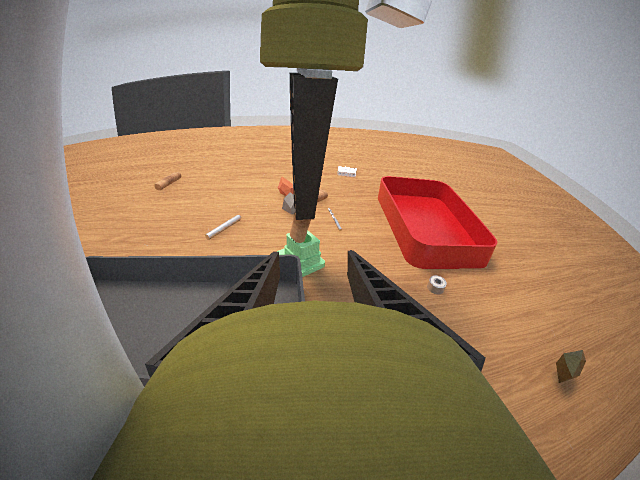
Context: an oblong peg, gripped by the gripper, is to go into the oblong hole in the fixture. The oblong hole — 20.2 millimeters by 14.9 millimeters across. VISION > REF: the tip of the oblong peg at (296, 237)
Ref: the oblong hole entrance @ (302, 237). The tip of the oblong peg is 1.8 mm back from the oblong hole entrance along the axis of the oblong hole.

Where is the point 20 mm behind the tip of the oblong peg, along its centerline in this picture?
(301, 221)
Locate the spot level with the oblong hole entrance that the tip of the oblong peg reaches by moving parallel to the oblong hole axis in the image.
(296, 239)
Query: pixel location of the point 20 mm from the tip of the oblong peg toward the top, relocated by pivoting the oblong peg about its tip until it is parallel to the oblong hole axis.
(297, 220)
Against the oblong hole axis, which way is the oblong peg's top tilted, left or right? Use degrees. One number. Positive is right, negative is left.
12
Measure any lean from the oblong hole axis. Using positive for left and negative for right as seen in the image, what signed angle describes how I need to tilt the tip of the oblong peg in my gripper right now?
-12°
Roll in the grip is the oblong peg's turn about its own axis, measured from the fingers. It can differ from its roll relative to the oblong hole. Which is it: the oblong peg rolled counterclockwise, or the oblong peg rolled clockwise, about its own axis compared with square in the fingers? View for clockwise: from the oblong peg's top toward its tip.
counterclockwise
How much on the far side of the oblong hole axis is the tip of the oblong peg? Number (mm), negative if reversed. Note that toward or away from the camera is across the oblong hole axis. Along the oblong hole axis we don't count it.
-4.2
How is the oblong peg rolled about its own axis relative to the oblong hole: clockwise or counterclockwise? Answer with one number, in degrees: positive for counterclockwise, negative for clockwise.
1
